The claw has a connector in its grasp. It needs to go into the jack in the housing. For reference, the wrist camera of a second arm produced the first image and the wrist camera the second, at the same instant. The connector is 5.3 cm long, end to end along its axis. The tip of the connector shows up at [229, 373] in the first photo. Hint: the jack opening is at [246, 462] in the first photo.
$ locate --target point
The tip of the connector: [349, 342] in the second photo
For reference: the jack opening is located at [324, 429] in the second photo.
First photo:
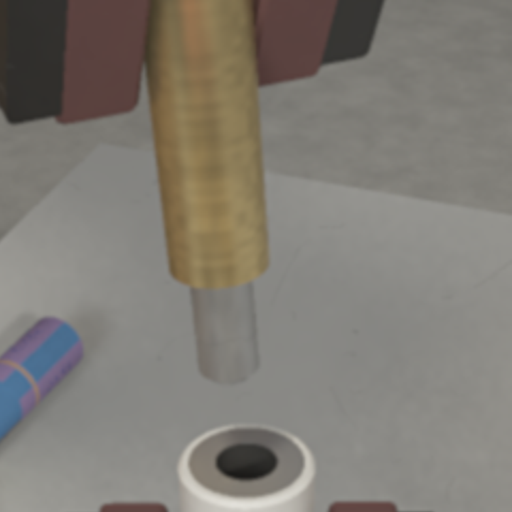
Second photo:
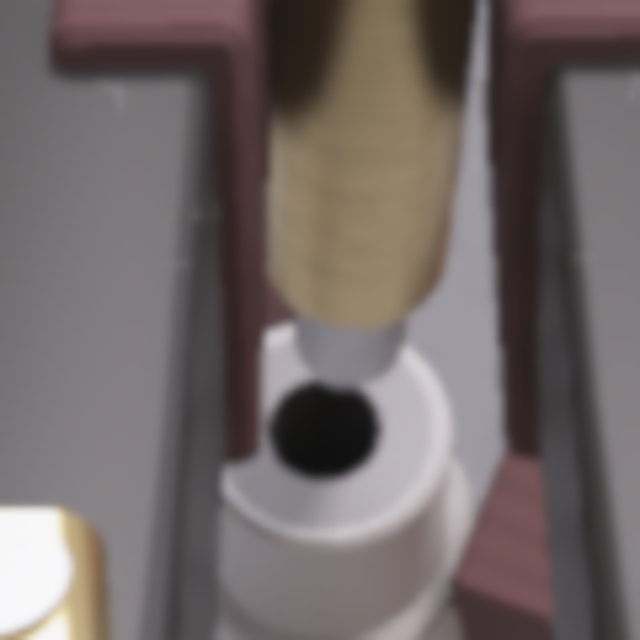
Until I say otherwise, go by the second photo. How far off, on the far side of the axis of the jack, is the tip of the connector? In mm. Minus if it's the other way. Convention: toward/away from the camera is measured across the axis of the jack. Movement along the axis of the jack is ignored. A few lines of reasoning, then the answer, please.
The second photo: leading end at [349, 342], jack at [324, 429]
The first photo: leading end at [229, 373], jack at [246, 462]
Let g be the gap along the axis, d the offset away from the second photo's camera, and s the offset to the right in the second photo
s ≈ 1.4 mm
In the second photo it looks 4.2 mm out along the axis: 0.43 g + 0.9 d - 0.01 s = 4.2
In the first photo it looks 8.0 mm out along the axis: 0.8 g - 0.55 d - 0.26 s = 8.0
Solving: g = 10.3 mm, d = -0.2 mm
Answer: -0.2

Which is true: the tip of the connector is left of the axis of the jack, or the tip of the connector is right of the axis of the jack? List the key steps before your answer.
Leading end at [349, 342], jack at [324, 429]
Gap along the axis ≈ 10.3 mm
Pushed straight in, it lands at [352, 434]
Its miss has a component of 27.2 px right
Scale that way ≈ 19.4 px/mm
Offset = 27.2 / 19.4 = 1.4 mm
Answer: right

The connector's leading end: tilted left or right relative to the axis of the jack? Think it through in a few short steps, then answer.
Leading end at [349, 342]
30 mm back along its center line: [371, 42]
If it were straight, that would be at [339, 14]
The difference has a component of 30.5 px right
At about 23.88 px/mm, that's 30.5 / 23.88 = 1.3 mm
Its tail end leans asin(1.3 / 30) = 2° that way, so its leading end points left
Answer: left

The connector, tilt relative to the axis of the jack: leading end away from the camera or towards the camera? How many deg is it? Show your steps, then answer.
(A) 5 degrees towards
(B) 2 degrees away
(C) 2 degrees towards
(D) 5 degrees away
If it were straight, the connector would be seen about 27° from end-on
It's seen about 25° from end-on
Its tail end leans 27 - 25 = 2° towards the camera, so its leading end points away from the camera
Answer: B
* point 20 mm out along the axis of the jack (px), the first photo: [243, 276]
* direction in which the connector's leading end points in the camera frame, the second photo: [-0.07, 0.53, 0.85]
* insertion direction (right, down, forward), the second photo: [-0.02, 0.57, 0.82]
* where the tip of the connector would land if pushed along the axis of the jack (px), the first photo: [231, 464]
